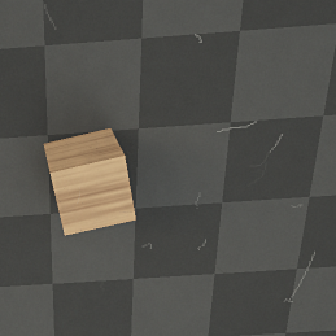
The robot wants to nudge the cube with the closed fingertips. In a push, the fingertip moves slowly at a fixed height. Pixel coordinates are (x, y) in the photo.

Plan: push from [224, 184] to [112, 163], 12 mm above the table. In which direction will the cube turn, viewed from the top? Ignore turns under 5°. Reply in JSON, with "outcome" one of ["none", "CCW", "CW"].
{"outcome": "CCW"}
